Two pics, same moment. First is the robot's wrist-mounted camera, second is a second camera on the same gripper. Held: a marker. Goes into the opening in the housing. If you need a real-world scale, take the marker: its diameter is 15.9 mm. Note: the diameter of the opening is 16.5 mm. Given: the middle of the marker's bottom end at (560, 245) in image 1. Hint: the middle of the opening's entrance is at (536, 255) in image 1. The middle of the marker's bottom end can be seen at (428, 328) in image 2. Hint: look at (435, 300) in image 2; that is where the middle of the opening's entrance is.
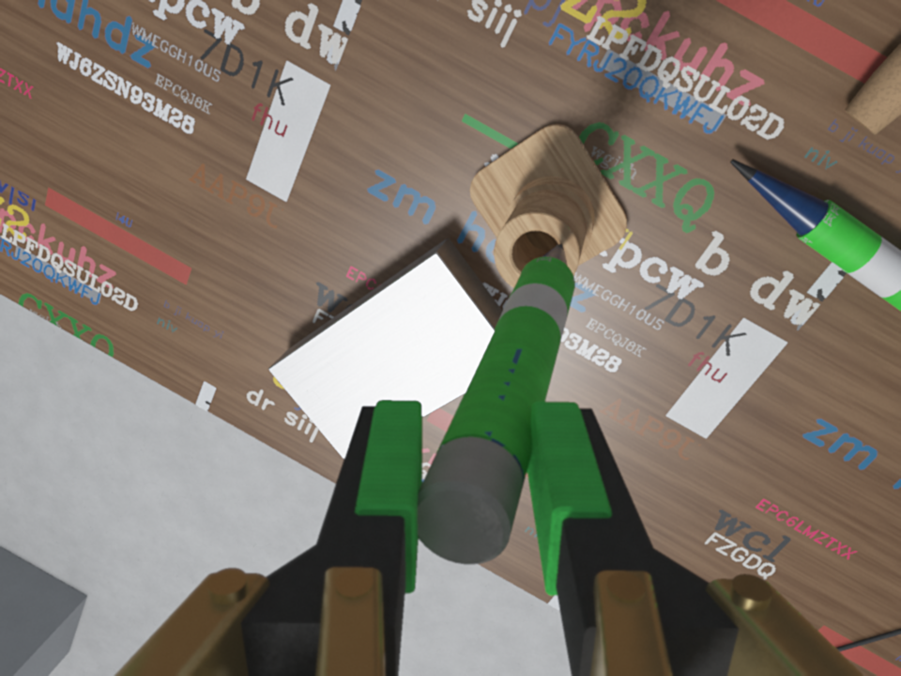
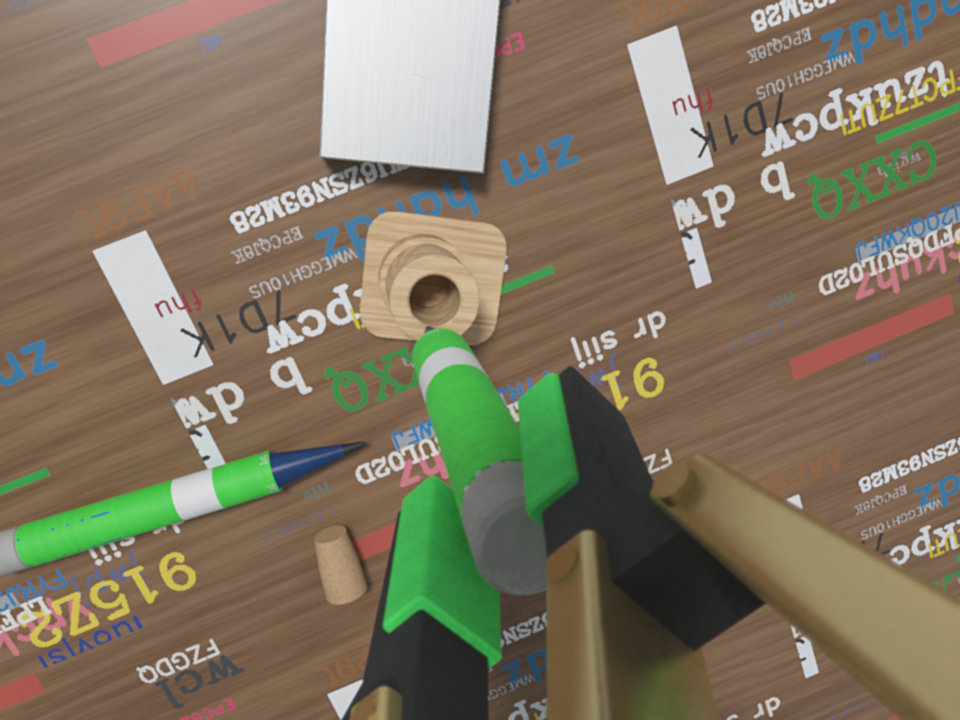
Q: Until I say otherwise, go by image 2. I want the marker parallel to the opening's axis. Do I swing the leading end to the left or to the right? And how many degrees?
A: 0°

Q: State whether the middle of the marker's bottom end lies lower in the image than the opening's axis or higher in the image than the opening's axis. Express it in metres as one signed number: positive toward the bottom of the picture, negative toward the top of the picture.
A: +0.009

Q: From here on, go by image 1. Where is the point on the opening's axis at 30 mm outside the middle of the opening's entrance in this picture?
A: (522, 286)

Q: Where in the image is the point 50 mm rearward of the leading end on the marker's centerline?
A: (540, 302)

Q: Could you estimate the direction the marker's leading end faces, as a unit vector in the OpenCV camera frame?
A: [0.24, -0.41, 0.88]

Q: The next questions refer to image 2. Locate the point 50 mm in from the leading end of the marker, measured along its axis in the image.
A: (447, 371)

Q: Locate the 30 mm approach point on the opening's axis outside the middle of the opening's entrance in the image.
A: (446, 321)

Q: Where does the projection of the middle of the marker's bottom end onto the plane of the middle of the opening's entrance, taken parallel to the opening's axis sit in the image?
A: (427, 327)

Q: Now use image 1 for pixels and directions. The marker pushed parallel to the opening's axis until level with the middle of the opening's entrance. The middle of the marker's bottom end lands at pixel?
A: (560, 244)

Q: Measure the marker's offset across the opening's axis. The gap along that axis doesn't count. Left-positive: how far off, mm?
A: -6 mm

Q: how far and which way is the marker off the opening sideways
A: 6 mm right
